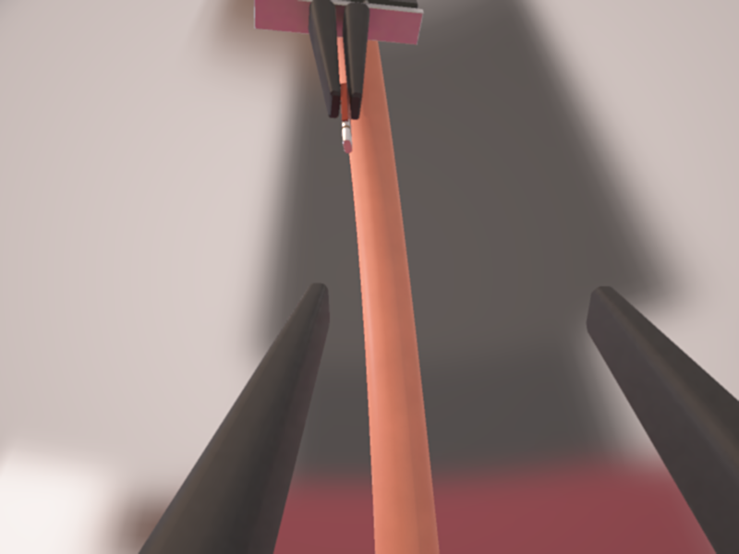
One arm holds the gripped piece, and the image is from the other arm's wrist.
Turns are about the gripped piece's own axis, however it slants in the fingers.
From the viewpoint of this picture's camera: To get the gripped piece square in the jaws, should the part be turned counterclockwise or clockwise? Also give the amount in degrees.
16.8 deg clockwise
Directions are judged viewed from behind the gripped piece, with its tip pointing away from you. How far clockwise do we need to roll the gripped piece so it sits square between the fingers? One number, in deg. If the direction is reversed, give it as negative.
-16.8
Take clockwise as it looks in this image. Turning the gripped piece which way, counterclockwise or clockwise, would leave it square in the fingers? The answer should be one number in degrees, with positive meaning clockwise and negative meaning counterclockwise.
16.8
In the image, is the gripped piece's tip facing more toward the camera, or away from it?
Toward
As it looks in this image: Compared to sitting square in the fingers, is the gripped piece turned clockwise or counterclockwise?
Counterclockwise
